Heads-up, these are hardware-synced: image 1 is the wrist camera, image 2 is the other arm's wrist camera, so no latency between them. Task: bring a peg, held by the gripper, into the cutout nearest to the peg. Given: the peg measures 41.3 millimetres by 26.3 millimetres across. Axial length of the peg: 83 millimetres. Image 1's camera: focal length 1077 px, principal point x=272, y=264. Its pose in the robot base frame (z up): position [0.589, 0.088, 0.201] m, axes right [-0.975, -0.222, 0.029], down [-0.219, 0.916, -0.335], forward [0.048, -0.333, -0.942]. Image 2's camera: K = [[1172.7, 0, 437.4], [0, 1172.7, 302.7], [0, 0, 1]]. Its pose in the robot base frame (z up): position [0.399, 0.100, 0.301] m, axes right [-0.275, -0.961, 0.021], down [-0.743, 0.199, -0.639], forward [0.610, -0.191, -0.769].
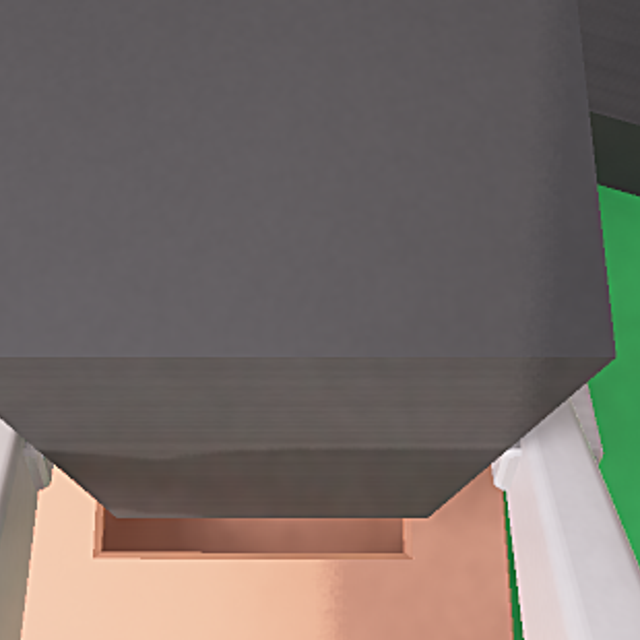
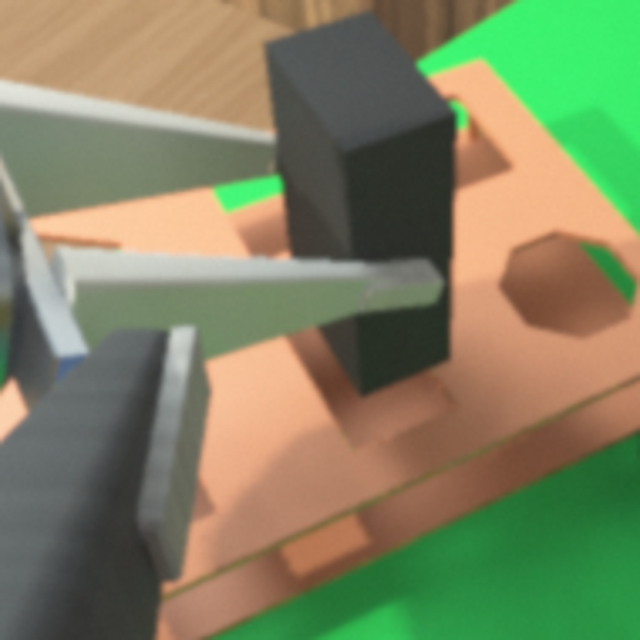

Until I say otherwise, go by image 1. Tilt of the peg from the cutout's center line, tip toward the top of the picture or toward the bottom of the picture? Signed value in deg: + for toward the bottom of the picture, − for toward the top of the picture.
0
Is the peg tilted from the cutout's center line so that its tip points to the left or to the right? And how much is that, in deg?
2° right
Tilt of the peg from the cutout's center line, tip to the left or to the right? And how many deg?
2° right
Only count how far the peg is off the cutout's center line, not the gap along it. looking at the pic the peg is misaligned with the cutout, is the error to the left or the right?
to the right
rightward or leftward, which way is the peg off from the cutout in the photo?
rightward
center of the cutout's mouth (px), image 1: x=254, y=448
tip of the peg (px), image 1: x=272, y=419
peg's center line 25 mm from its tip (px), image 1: x=272, y=376
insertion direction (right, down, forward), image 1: [-0.03, 0.34, 0.94]
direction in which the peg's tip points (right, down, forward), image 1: [0.00, 0.34, 0.94]
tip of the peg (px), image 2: x=370, y=325
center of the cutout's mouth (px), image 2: x=367, y=367
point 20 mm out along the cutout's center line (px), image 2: x=366, y=323
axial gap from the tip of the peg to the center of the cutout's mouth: 21.1 mm
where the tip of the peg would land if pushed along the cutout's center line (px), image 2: x=372, y=372
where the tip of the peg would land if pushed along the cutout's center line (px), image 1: x=268, y=447
